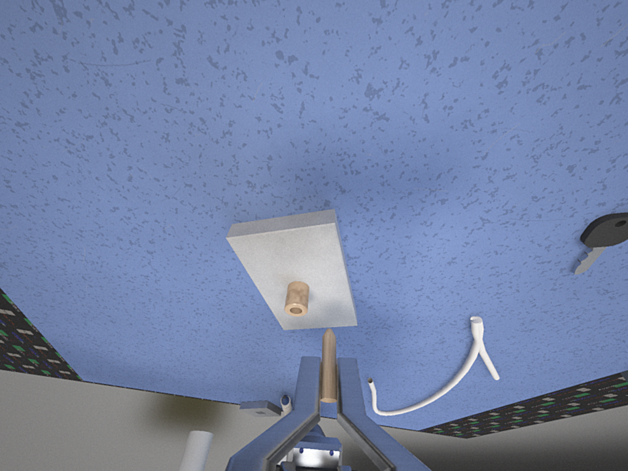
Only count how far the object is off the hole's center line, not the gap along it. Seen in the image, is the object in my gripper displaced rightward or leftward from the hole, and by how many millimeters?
Rightward, 17.6 mm
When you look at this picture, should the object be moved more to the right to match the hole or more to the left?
left
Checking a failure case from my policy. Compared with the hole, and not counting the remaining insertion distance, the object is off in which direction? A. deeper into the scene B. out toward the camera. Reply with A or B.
B
